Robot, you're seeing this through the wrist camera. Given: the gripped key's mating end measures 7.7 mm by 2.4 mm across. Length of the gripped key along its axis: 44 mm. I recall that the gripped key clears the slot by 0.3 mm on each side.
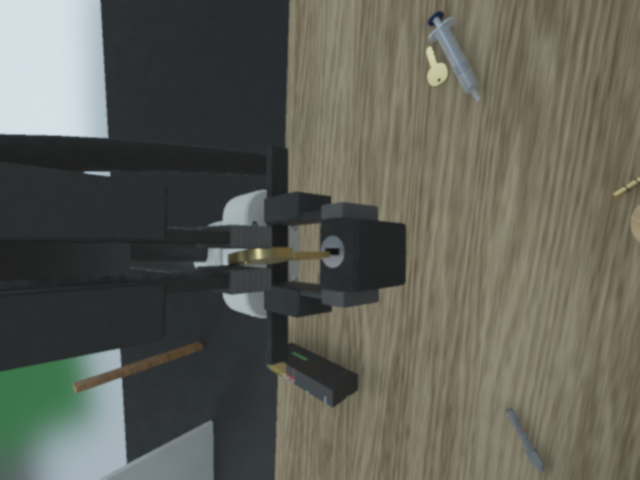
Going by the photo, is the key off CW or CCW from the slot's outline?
It's off 10° CCW.
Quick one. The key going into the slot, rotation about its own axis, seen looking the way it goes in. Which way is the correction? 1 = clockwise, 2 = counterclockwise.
1
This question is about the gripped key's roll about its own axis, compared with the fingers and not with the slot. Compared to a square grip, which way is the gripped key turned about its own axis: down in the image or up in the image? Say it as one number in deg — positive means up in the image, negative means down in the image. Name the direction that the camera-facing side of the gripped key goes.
10
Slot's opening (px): (332, 251)
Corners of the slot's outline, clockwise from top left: (325, 247), (339, 248), (339, 255), (325, 255)
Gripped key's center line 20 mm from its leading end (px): (291, 256)
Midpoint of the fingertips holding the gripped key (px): (251, 257)
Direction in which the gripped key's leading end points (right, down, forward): [0.72, 0.02, 0.69]
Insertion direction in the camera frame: [0.70, 0.02, 0.71]
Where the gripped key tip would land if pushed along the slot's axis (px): (332, 255)
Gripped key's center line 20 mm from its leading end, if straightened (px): (292, 256)
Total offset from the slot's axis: 1.7 mm
